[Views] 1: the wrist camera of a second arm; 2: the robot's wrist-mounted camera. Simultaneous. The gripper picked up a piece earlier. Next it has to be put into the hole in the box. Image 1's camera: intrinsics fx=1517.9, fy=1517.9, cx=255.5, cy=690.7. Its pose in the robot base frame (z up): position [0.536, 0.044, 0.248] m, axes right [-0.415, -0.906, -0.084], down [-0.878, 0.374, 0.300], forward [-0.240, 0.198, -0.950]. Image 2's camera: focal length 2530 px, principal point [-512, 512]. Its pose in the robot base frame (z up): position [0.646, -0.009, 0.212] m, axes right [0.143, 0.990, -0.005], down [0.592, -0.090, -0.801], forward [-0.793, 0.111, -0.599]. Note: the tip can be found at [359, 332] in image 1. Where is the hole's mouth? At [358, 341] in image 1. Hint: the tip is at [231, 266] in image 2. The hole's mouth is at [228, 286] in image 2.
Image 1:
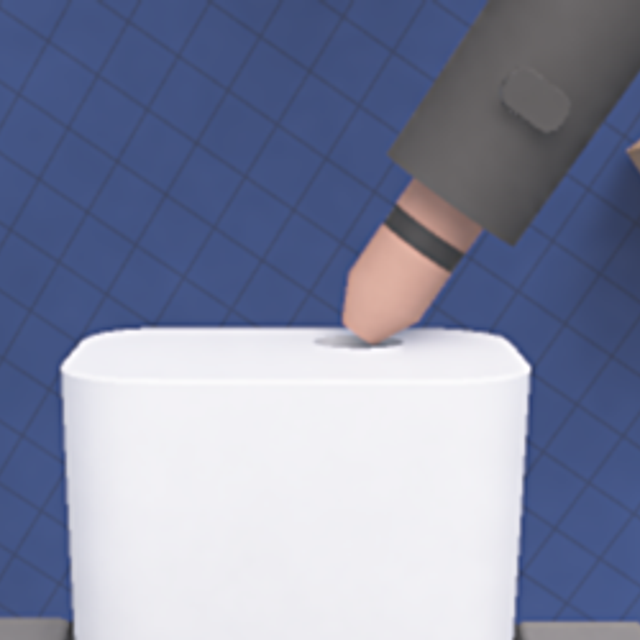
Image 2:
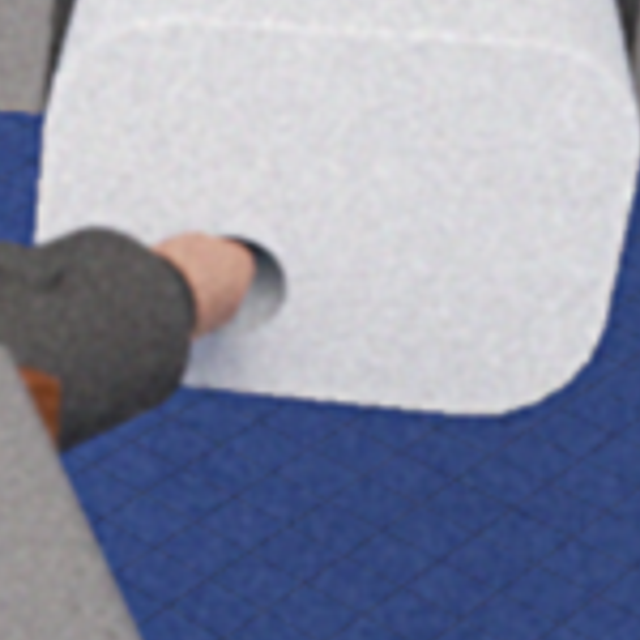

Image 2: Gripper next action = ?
Tilt the piece's back end 34° to the right and 4° further from the camera, pivoting on its tip. Move the piece 0.17 cm further from the camera. Then slide it straight in.
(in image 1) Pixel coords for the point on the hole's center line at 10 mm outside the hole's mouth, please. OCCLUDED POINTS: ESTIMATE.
[361, 196]
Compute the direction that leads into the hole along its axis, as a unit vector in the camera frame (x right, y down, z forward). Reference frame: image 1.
[0.00, 0.93, 0.37]
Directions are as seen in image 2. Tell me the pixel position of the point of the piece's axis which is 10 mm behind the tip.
[120, 315]
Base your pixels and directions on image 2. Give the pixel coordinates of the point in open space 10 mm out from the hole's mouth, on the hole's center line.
[219, 368]
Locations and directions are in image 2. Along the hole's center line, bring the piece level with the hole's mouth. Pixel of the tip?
[232, 259]
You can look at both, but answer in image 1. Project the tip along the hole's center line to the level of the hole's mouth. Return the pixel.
[358, 345]
